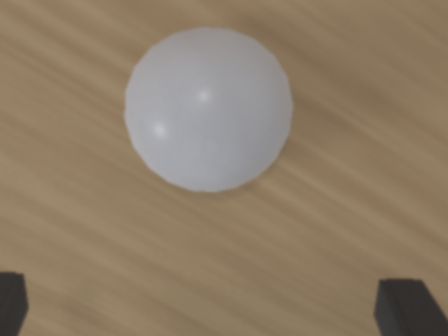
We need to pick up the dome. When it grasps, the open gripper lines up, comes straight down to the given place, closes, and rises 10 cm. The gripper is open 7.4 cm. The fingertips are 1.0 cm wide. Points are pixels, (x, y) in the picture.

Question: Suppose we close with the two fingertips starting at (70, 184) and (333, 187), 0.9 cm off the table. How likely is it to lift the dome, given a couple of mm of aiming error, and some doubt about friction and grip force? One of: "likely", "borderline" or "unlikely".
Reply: unlikely
